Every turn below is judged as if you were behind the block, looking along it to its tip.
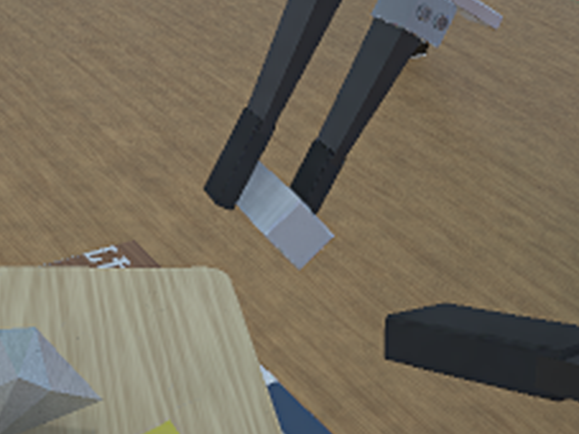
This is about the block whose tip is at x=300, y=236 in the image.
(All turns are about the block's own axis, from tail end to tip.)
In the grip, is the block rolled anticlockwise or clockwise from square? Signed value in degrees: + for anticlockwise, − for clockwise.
21
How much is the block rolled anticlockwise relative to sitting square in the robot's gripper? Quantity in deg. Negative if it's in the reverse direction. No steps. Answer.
21
